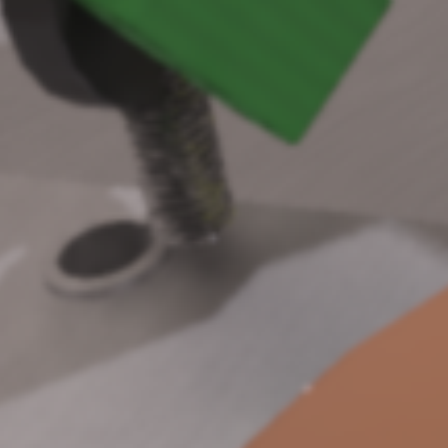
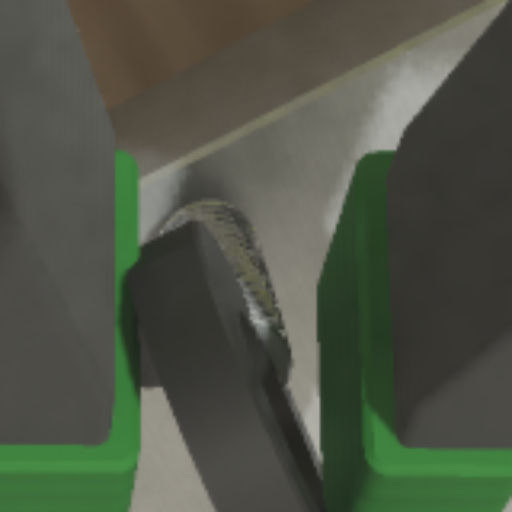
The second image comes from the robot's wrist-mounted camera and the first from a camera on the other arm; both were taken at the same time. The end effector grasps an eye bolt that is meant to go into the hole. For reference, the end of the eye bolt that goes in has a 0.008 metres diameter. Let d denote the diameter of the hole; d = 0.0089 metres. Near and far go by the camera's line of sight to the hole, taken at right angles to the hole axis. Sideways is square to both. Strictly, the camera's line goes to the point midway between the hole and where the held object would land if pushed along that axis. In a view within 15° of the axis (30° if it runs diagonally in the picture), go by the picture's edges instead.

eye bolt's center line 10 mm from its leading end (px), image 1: [172, 132]
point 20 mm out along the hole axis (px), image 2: [167, 465]
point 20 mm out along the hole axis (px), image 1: [52, 57]

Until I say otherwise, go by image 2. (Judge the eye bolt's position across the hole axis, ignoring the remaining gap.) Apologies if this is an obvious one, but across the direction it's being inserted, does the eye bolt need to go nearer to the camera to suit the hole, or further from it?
further
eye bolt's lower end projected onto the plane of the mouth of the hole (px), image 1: [194, 225]
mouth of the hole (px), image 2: [151, 336]
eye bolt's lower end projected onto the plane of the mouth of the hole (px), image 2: [204, 246]
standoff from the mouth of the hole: 0.3 mm

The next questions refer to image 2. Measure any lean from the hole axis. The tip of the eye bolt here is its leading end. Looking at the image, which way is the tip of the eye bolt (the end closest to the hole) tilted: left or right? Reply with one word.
left

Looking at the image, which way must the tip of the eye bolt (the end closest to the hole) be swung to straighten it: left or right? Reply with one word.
right
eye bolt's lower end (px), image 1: [193, 223]
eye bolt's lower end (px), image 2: [205, 248]
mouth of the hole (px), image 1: [105, 248]

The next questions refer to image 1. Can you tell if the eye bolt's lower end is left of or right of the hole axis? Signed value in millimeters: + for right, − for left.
8.2

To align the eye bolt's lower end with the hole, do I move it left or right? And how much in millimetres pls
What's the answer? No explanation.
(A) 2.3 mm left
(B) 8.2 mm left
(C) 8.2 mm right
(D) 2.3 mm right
B
